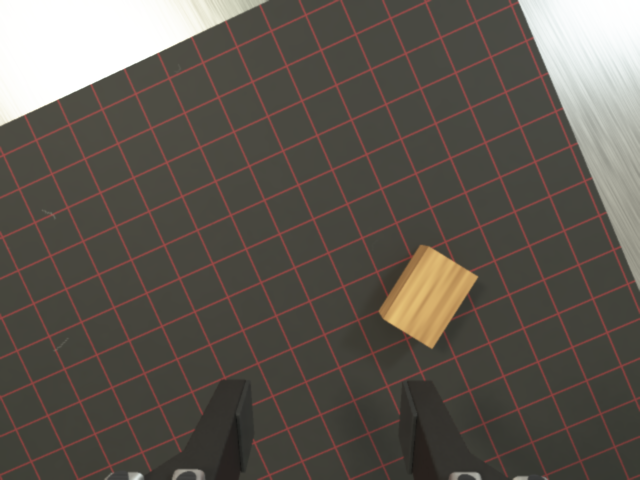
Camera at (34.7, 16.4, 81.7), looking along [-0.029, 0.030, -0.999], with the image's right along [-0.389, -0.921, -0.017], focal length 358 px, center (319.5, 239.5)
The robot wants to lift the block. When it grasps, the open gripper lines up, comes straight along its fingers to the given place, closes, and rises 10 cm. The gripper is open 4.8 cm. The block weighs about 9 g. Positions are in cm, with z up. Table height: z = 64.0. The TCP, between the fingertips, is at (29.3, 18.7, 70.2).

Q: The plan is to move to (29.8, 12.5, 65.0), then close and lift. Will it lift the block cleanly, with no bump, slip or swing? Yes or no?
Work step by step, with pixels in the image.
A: Open fingertips: (392, 290) and (495, 290)
Their height above the table: 1.0 cm
Way in: a finger hits the block at (383, 318).
Answer: No

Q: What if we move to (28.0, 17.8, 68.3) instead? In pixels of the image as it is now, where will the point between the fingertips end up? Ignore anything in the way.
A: (360, 403)

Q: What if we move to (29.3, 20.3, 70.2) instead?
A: (281, 425)

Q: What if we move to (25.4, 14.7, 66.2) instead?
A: (445, 405)

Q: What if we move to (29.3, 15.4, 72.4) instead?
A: (443, 400)

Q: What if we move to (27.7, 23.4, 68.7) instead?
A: (227, 471)

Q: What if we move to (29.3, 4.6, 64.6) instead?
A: (602, 234)
